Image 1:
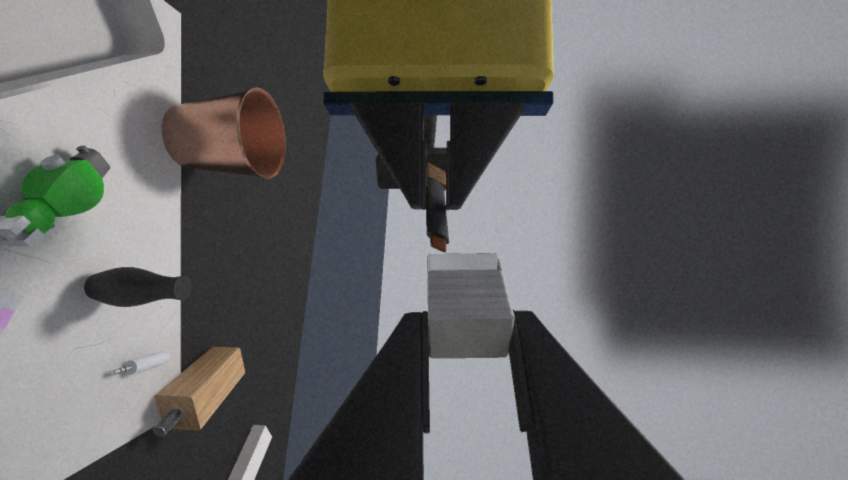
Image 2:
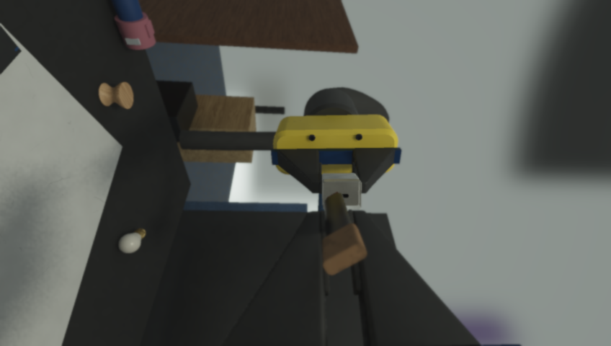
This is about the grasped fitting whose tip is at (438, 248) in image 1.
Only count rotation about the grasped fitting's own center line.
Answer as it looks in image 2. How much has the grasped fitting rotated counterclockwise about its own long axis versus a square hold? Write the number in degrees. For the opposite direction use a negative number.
+31
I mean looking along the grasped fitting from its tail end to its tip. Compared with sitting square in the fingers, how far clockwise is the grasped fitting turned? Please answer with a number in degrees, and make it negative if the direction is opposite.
-31
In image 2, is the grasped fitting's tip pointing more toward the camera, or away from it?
away
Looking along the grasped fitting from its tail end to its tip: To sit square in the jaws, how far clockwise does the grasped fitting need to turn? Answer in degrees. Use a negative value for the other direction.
+31
